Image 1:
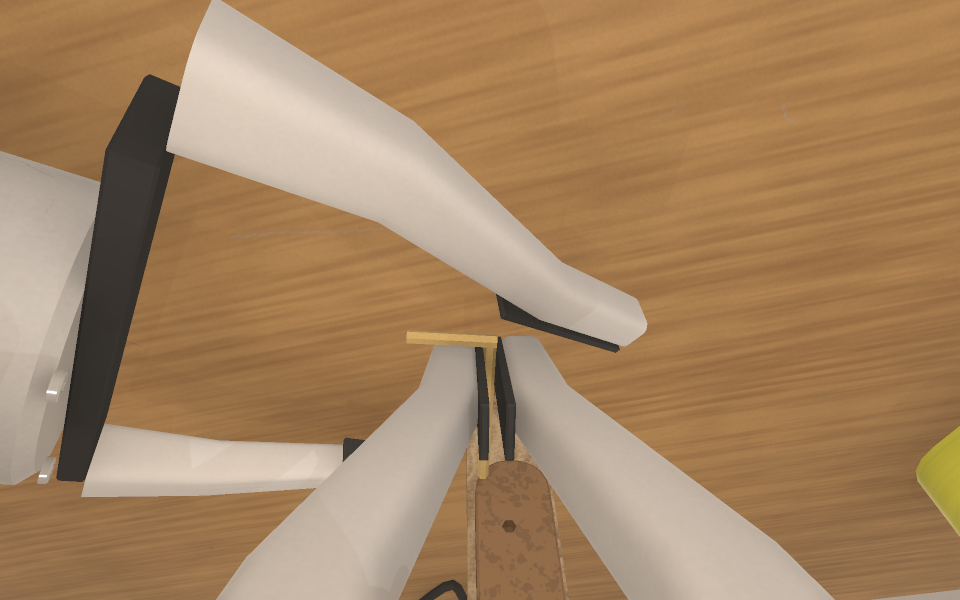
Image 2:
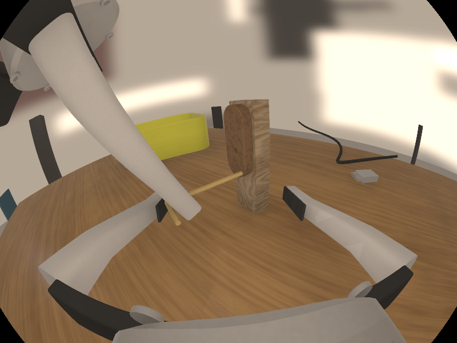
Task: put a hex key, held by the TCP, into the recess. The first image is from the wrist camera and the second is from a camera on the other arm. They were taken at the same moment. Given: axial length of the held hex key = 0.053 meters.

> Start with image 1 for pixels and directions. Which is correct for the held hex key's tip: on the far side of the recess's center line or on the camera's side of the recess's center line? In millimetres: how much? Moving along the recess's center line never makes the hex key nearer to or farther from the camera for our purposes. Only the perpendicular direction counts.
far side, 13.2 mm

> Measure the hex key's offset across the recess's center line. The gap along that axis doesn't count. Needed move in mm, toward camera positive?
13.2 mm

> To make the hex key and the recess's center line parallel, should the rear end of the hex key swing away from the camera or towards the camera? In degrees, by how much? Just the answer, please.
0°
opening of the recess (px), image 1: [509, 526]
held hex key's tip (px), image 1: [482, 475]
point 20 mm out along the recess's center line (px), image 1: [514, 484]
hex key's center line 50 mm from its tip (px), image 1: [489, 347]
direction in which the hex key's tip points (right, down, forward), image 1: [-0.03, 0.78, 0.62]
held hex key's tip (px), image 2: [241, 173]
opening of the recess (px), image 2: [235, 150]
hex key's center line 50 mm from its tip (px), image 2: [170, 201]
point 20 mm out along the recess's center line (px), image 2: [209, 158]
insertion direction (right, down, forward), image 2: [0.83, -0.32, 0.46]
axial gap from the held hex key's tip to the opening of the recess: 1.3 mm
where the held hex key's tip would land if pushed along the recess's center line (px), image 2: [243, 172]
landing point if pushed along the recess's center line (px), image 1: [482, 477]
